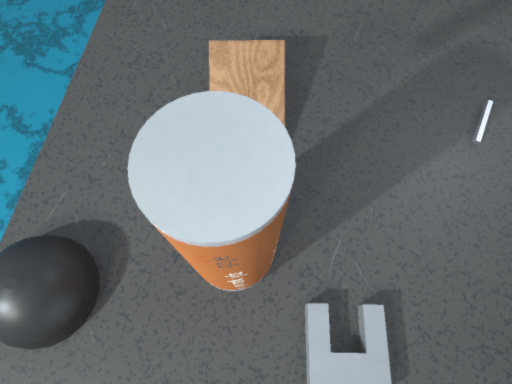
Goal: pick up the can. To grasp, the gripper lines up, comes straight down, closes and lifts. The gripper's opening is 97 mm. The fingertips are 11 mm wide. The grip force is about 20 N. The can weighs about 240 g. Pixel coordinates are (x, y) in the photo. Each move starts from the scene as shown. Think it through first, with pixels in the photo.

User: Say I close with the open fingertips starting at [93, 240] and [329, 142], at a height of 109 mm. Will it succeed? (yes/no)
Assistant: Way in: clear.
The fingers overlap it by 25 mm from their tips.
Width at the pads: 52 mm
Once gripped, the pads press on it head-on.
Weight: about 240 g
Center of mass: [226, 220], 2 mm horizontally from the middle of where it's gripped
The pads can hold that.
Answer: yes

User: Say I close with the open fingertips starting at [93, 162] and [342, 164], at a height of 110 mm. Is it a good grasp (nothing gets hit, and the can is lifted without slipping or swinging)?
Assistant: Way in: clear.
The fingers overlap it by 24 mm from their tips.
Width at the pads: 51 mm
Once gripped, the pads press on it about 10° from head-on.
Weight: about 240 g
Center of mass: [226, 220], 10 mm horizontally from the middle of where it's gripped
The pads can hold that.
Answer: Yes

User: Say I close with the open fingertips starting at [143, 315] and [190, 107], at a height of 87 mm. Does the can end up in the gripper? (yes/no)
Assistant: Way in: clear.
The fingers overlap it by 47 mm from their tips.
They meet a corner or a slope.
That's too steep for friction to hold.
Answer: no

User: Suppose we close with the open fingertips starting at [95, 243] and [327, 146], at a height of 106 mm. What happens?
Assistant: Way in: clear.
The fingers overlap it by 28 mm from their tips.
Width at the pads: 52 mm
Once gripped, the pads press on it head-on.
Weight: about 240 g
Center of mass: [226, 220], 1 mm horizontally from the middle of where it's gripped
The pads can hold that.
Answer: It's held firmly, and lifts cleanly.

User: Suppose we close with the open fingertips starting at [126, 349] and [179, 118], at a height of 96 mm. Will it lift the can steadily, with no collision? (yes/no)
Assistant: Way in: clear.
The fingers overlap it by 38 mm from their tips.
They meet a corner or a slope.
That's too steep for friction to hold.
Answer: no
